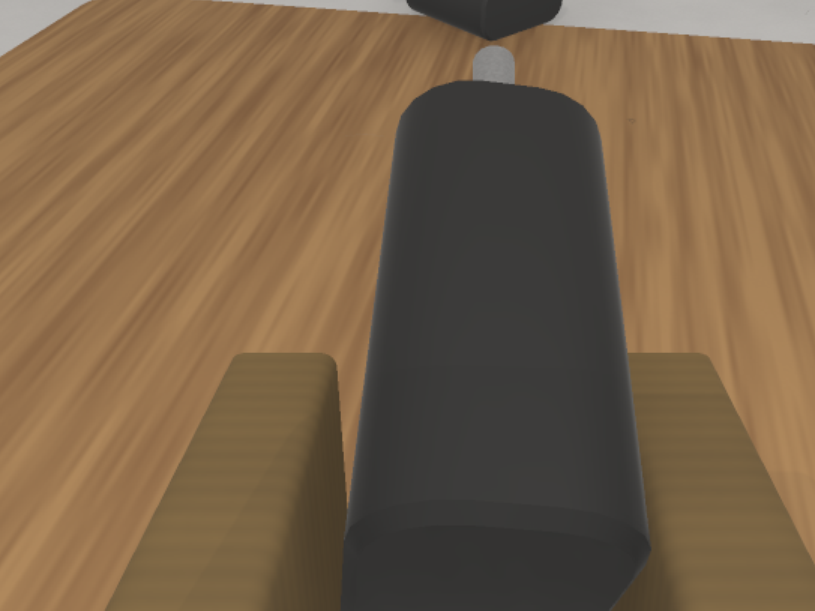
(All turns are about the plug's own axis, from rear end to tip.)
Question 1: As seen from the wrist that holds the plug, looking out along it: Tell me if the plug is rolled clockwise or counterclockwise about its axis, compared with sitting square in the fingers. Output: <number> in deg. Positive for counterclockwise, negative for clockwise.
-8
